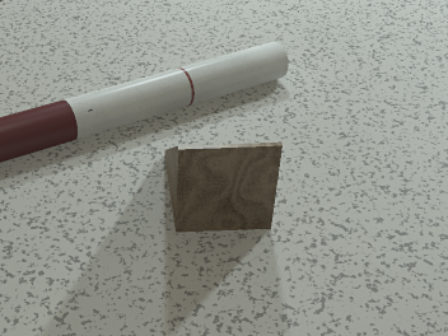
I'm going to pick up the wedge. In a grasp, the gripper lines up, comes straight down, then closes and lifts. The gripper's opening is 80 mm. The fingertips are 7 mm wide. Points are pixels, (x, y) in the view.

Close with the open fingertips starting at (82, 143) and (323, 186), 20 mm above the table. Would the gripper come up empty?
No
